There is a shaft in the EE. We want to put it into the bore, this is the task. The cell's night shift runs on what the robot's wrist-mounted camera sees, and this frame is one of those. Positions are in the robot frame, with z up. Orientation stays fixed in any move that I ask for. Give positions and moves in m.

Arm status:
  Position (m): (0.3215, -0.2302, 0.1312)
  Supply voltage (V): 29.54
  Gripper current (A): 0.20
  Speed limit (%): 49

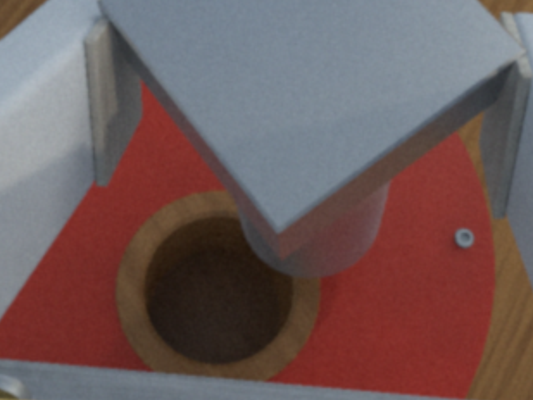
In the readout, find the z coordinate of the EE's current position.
0.1312
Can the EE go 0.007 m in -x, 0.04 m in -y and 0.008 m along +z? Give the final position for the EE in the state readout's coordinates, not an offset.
(0.3145, -0.2702, 0.1392)
